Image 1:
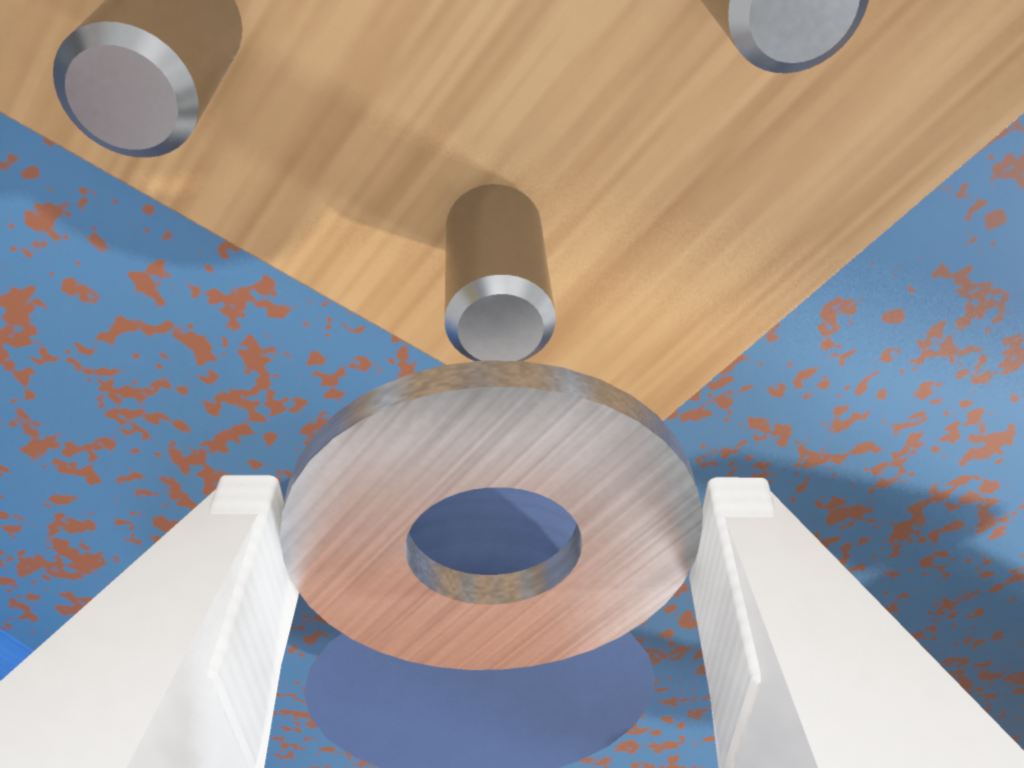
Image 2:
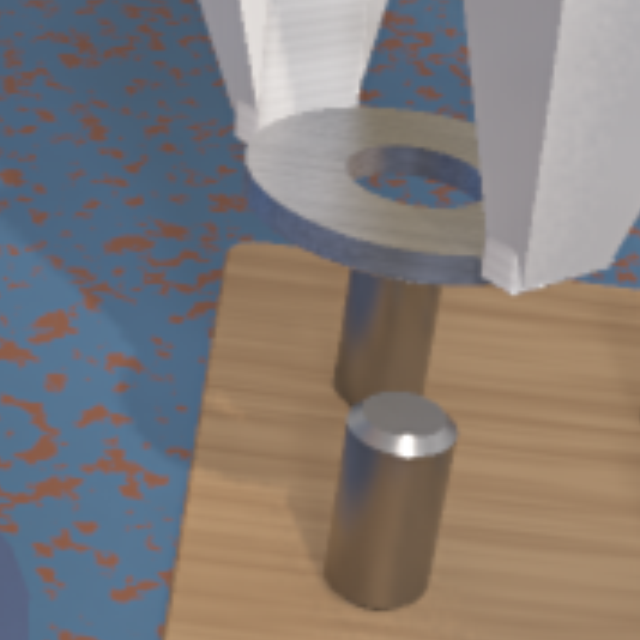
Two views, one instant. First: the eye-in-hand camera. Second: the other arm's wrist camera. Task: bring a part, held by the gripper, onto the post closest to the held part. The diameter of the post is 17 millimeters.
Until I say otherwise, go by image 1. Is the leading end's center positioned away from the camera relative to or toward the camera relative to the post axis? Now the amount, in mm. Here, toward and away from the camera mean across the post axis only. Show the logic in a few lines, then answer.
Image 1: leading end at [492, 520], post at [500, 329]
Image 2: leading end at [412, 205], post at [404, 414]
Let g be the gap along the axis, d the offset away from image 1's camera, and s the offset to the right in image 1
s ≈ -2.5 mm
In image 1 it looks 23.0 mm out along the axis: 0.59 g + 0.81 d + 0.01 s = 23.0
In image 2 it looks 29.5 mm out along the axis: 0.86 g - 0.37 d - 0.36 s = 29.5
Solving: g = 34.6 mm, d = 3.2 mm
=> Away, 3.2 mm
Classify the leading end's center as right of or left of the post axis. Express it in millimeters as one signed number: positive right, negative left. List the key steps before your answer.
Leading end at [492, 520], post at [500, 329]
Gap along the axis ≈ 34.8 mm
Pushed straight on, it lands at [484, 347]
Its miss has a component of 16.7 px left
Scale that way ≈ 6.59 px/mm
Offset = 16.7 / 6.59 = 2.5 mm
=> -2.5
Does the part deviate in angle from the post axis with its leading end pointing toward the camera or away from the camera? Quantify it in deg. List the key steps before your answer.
Leading end at [492, 520]
10 mm back along its center line: [495, 586]
If it were straight, that would be at [495, 587]
The difference has a component of 1.1 px toward the camera
At about 5.48 px/mm, that's 1.1 / 5.48 = 0.2 mm
Its tail end leans asin(0.2 / 10) = 1° that way, so its leading end points away from the camera
=> Away, 1°
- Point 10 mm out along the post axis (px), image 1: [503, 371]
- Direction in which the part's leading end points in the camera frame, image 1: [-0.05, -0.62, 0.78]
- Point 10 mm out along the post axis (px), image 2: [414, 357]
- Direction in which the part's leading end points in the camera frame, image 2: [-0.14, 0.91, 0.39]
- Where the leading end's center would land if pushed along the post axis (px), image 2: [378, 411]
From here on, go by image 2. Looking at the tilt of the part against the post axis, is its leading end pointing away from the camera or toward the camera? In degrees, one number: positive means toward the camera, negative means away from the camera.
+1
